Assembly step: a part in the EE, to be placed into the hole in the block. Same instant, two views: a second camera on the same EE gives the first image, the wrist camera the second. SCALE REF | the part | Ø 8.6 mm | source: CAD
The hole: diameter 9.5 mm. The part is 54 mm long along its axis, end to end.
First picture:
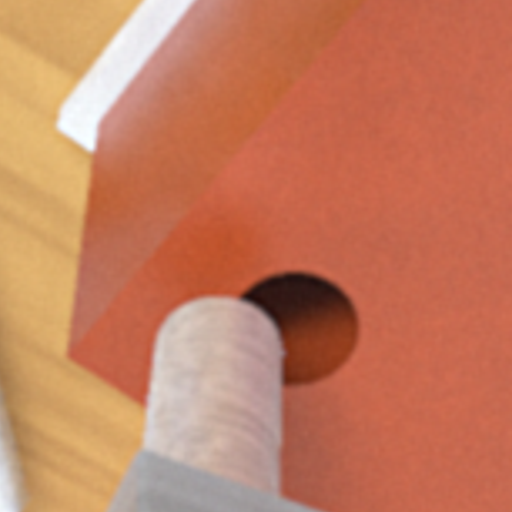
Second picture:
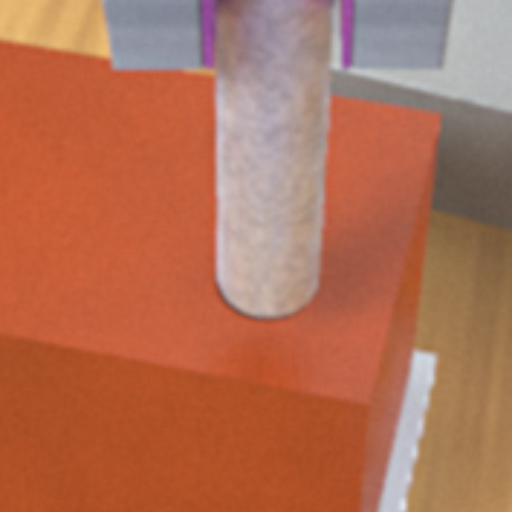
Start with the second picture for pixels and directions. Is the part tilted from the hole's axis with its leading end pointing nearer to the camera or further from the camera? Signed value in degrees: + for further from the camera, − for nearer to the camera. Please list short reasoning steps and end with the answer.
If it were straight, the part would be seen about 40° from end-on
It's seen about 38° from end-on
Its back end leans 40 - 38 = 2° nearer to the camera, so its leading end points further from the camera
So: 2
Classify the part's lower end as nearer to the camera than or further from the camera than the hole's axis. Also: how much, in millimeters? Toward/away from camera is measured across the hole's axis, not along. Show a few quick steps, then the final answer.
The second picture: leading end at (268, 277), hole at (267, 279)
The first picture: leading end at (218, 352), hole at (293, 329)
Let g be the gap along the axis, d the offset away from the second picture's camera, and s the offset to the right in the second picture
s ≈ 0.1 mm
In the second picture it looks 0.2 mm out along the axis: 0.64 g + 0.76 d = 0.2
In the first picture it looks -5.1 mm across the axis (right is positive): 0.88 d - 0.48 s = -5.1
Solving: g = 7.1 mm, d = -5.7 mm
So: 5.7 mm nearer
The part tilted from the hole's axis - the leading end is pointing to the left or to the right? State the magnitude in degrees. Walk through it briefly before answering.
Leading end at (268, 277)
30 mm back along its center line: (274, 18)
If it were straight, that would be at (270, 9)
The difference has a component of 4.2 px to the right
At about 13.89 px/mm, that's 4.2 / 13.89 = 0.3 mm
Its back end leans asin(0.3 / 30) = 1° that way, so its leading end points to the left
So: 1° left
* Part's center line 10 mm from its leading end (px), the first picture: (213, 431)
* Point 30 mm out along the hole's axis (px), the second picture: (268, 30)
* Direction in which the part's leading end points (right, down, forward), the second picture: [-0.02, 0.60, 0.80]
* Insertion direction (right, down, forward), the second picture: [-0.01, 0.63, 0.78]
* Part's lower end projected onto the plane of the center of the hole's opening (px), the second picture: (268, 329)
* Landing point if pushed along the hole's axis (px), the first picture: (218, 301)
